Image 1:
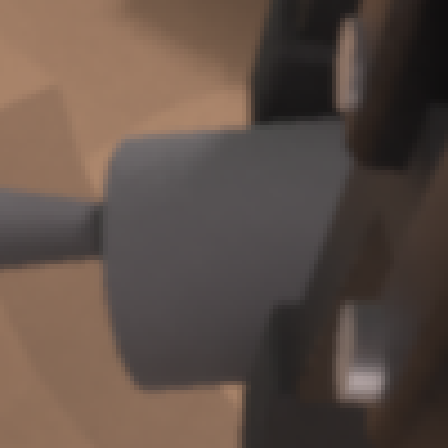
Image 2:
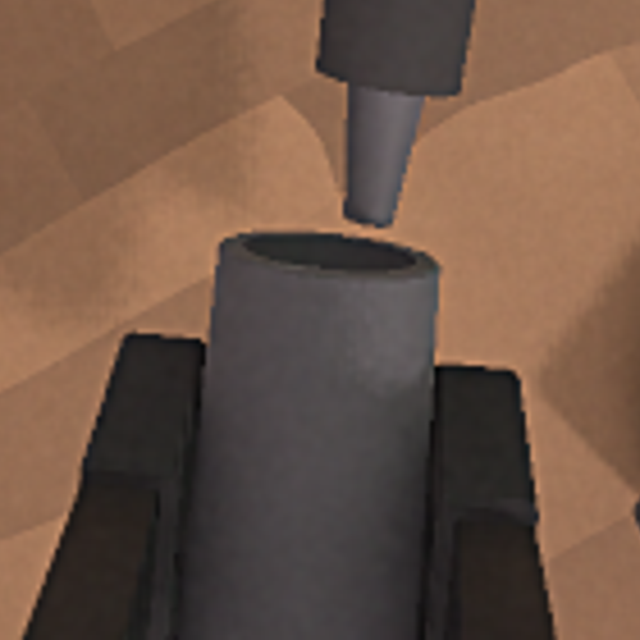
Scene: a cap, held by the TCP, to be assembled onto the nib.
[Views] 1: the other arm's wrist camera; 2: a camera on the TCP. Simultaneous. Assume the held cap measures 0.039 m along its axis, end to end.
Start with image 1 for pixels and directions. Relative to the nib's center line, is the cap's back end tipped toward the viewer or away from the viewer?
toward
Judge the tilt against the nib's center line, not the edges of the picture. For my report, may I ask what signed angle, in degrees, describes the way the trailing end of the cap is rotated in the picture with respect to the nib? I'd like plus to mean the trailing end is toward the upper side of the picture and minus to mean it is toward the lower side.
+6°
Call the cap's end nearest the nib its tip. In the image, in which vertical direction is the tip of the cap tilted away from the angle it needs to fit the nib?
Down
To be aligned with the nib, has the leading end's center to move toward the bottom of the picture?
no
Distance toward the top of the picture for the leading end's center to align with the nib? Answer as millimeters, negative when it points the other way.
2.4
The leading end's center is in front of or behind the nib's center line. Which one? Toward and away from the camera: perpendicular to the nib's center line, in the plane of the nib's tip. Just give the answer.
in front
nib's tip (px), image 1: (101, 230)
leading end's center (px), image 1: (136, 264)
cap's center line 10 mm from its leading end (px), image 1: (274, 252)
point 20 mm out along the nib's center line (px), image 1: (378, 234)
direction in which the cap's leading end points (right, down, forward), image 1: [-1.00, 0.09, 0.05]
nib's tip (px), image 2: (368, 219)
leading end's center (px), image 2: (329, 251)
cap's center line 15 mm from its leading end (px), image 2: (311, 465)
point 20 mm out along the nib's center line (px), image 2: (329, 492)
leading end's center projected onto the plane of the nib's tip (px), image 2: (334, 214)
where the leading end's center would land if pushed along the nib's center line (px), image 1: (96, 264)
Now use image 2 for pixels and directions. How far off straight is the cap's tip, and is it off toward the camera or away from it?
5°, away from the camera
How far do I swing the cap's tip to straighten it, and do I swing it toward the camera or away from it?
5°, toward the camera
